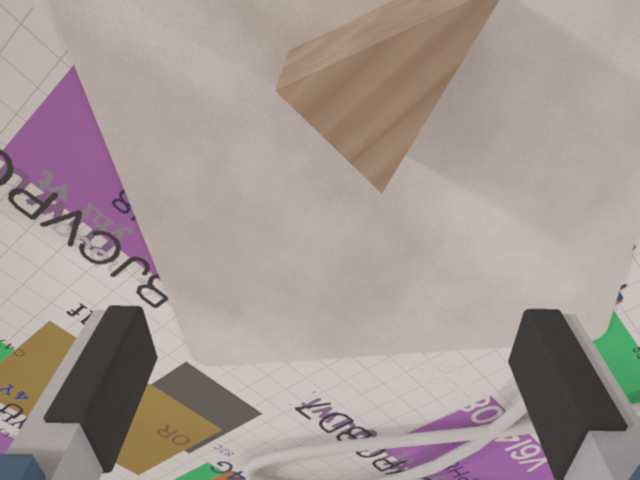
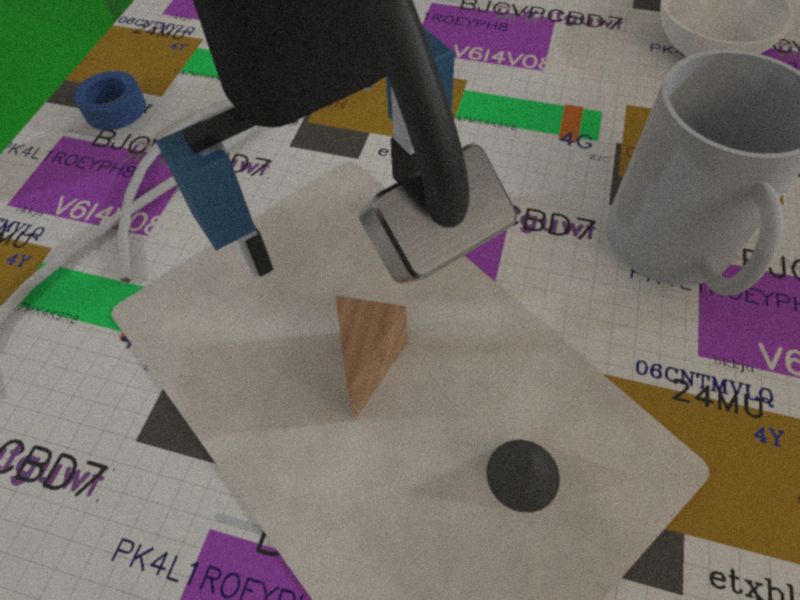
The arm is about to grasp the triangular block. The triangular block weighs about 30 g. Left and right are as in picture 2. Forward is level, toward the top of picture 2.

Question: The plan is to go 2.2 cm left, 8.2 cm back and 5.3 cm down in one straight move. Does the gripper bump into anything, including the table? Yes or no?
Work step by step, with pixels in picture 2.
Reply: Path of the gripper's tip: [336, 221] to [297, 406]
Height above the table: 8.7 cm to 3.4 cm
After 8.3 cm, a finger hits the triangular block at [373, 317].
Answer: Yes
